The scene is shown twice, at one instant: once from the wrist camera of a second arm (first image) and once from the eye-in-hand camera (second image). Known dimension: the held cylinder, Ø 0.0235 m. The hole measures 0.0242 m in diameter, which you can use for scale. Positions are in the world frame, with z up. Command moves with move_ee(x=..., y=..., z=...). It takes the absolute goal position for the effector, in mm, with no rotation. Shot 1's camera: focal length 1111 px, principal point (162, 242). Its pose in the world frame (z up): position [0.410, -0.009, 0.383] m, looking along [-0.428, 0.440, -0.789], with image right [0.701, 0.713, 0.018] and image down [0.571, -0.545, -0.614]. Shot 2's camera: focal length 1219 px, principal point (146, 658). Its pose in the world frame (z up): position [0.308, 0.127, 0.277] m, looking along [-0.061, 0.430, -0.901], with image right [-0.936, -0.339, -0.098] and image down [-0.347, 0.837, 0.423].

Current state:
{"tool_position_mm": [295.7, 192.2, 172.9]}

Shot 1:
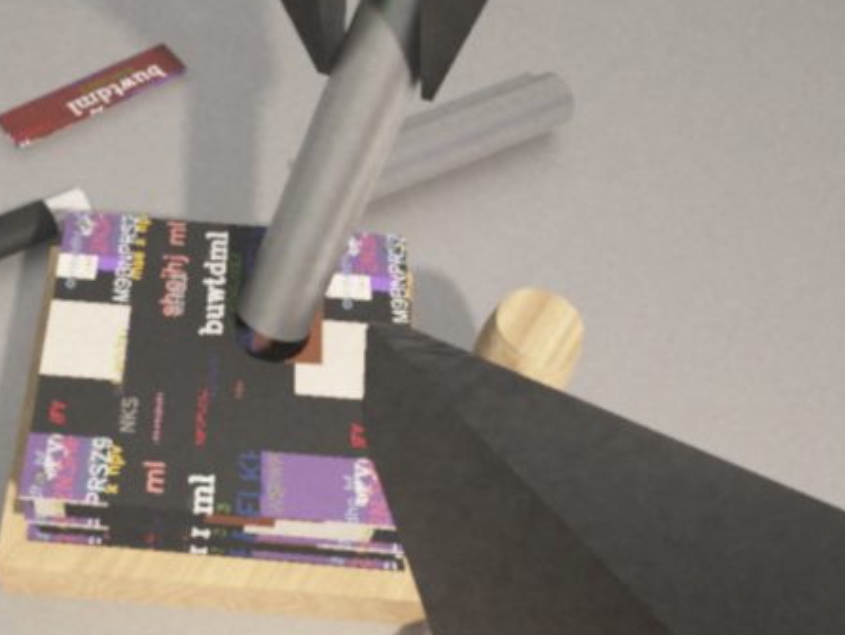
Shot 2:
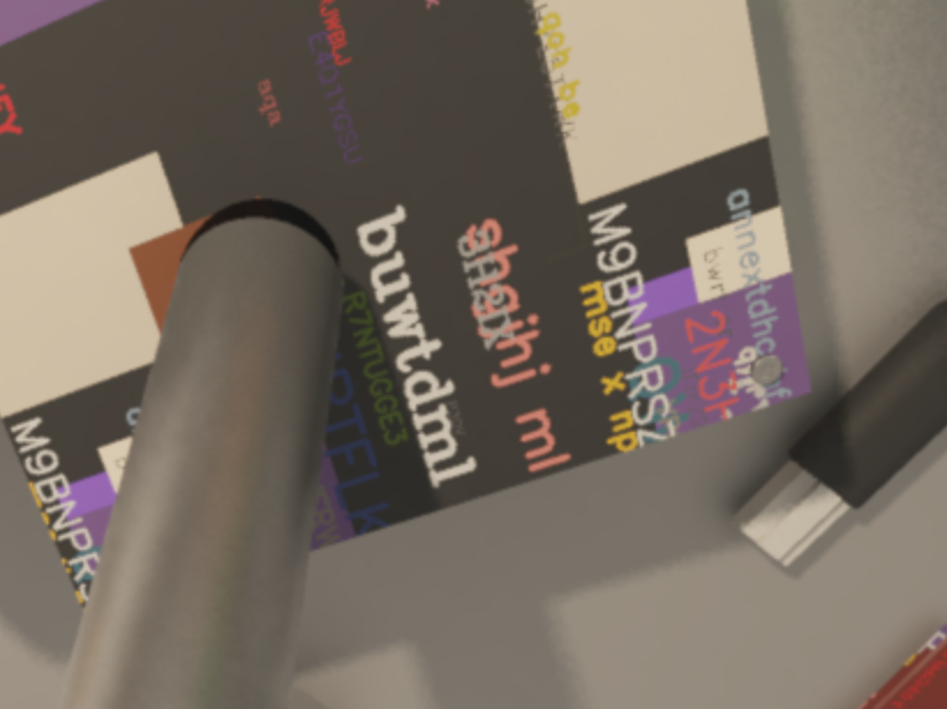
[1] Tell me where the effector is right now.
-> [295.7, 192.2, 172.9]

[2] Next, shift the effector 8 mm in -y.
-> move_ee(x=295.7, y=184.2, z=172.9)

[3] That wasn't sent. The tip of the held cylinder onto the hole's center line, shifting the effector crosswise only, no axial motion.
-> move_ee(x=295.7, y=192.2, z=172.9)
